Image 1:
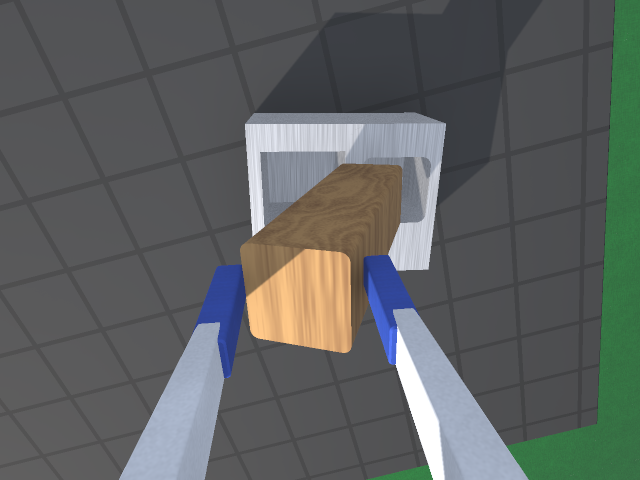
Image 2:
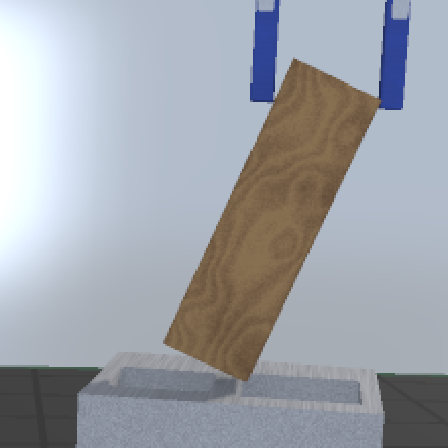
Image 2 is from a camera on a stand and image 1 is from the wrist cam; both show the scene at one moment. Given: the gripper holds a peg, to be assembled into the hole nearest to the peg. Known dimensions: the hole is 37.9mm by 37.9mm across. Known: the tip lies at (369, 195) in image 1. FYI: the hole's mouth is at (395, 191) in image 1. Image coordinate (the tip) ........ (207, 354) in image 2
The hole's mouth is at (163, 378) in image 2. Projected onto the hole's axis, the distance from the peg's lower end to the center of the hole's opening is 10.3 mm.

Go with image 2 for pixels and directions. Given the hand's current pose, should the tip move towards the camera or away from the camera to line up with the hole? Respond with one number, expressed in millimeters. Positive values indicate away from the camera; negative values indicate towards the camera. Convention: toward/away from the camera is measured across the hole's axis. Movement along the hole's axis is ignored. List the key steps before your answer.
Image 2: tip at (207, 354), hole at (163, 378)
Image 1: tip at (369, 195), hole at (395, 191)
Let g be the gap along the axis, d the offset away from image 2's camera, and s the offset to the right in image 2
s ≈ 15.9 mm
In image 2 it looks 9.5 mm out along the axis: 0.98 g + 0.2 d = 9.5
In image 1 it looks -6.9 mm out along the axis: 0.37 g + 0.75 d - 0.55 s = -6.9
Solving: g = 10.2 mm, d = -2.6 mm
So: 2.6

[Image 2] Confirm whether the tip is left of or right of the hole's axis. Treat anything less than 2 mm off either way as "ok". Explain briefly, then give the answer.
Tip at (207, 354), hole at (163, 378)
Gap along the axis ≈ 10.3 mm
Pushed straight in, it lands at (206, 382)
Its miss has a component of 43.1 px right
Scale that way ≈ 2.71 px/mm
Offset = 43.1 / 2.71 = 15.9 mm
So: right

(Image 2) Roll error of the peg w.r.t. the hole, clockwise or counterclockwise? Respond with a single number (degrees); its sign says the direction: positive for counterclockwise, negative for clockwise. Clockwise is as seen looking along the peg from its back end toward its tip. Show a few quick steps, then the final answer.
Across its tip, its midline runs from (166, 335) to (248, 373)
Matched to the hole, that would run from (166, 335) to (248, 374)
So it's rolled about 2° counterclockwise
So: 2

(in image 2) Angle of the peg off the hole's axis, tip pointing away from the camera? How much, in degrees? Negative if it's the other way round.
2
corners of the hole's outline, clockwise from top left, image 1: (362, 157), (432, 156), (424, 222), (359, 223)
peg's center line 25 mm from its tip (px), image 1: (359, 210)
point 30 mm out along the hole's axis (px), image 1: (409, 208)
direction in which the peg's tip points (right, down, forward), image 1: [0.30, -0.38, 0.87]
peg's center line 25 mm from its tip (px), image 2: (236, 293)
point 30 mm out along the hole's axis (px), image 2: (166, 298)
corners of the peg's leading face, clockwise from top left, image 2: (170, 328), (249, 365), (247, 382), (162, 343)
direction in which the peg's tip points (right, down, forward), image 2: [-0.42, 0.89, 0.18]
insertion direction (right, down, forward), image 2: [-0.06, 0.98, 0.19]
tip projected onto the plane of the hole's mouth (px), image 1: (366, 189)
